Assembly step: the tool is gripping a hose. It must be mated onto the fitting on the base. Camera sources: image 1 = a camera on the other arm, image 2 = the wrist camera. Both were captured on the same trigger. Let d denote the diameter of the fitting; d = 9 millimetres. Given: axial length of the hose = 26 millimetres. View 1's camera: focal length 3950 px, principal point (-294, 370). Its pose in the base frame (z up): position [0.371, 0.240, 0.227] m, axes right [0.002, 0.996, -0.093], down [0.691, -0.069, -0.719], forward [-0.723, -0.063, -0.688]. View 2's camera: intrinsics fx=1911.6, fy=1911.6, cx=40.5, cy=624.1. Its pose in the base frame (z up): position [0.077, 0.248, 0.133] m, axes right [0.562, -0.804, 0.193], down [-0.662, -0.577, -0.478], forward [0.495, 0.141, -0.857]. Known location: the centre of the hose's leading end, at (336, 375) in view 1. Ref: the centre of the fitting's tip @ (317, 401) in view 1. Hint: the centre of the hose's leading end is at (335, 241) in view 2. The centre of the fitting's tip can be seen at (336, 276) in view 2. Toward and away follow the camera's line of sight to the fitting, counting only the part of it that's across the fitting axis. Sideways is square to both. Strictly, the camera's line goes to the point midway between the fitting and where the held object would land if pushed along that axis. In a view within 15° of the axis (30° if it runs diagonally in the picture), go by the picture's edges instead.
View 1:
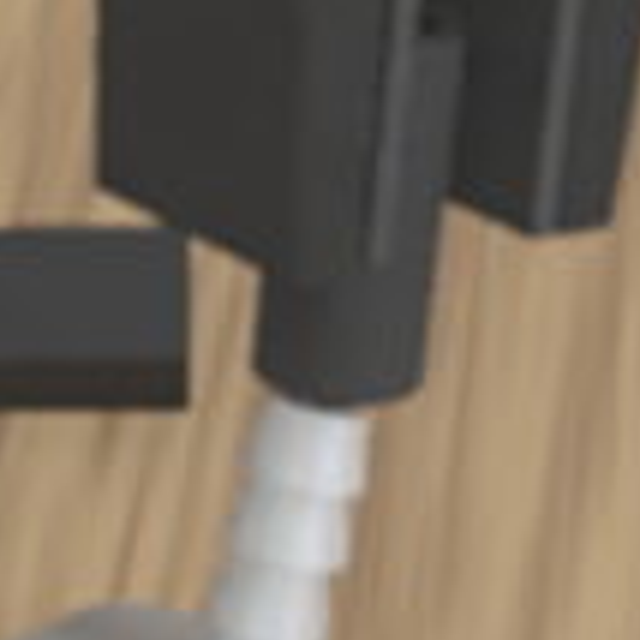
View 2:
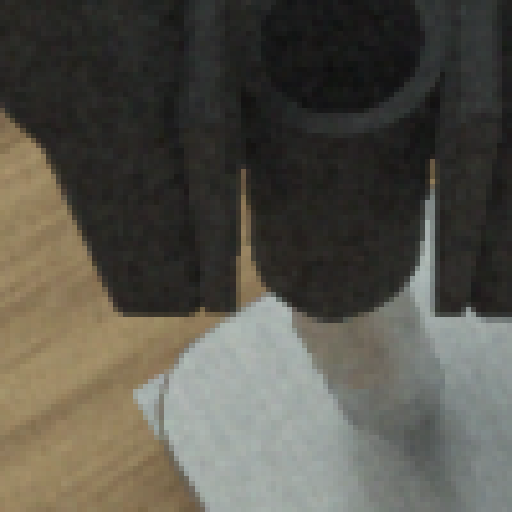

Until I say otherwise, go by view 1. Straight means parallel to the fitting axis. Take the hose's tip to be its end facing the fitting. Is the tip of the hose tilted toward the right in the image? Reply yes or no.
yes

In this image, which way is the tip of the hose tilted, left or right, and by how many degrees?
Right, 7 degrees
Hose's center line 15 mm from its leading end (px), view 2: (338, 133)
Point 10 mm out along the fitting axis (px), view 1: (350, 264)
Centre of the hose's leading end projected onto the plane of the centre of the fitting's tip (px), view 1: (328, 408)

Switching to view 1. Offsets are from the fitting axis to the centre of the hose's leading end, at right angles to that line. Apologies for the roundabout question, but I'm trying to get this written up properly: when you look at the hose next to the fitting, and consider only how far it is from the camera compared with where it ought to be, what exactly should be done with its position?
Move it farther from the camera

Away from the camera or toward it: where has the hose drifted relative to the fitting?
Toward it
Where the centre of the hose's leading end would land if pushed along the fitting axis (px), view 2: (342, 255)
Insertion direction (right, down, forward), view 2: [0.33, 0.23, 0.91]

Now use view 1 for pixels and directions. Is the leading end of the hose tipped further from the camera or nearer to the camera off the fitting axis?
Further

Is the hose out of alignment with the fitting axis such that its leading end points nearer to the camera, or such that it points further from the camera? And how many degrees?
Further, 10°
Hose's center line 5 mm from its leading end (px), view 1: (343, 307)

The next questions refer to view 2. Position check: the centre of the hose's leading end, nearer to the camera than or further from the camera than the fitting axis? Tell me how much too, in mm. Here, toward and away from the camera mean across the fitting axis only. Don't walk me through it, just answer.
Further, 1.3 mm

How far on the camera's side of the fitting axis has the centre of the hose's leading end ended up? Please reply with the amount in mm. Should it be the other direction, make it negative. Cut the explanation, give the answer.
-1.3
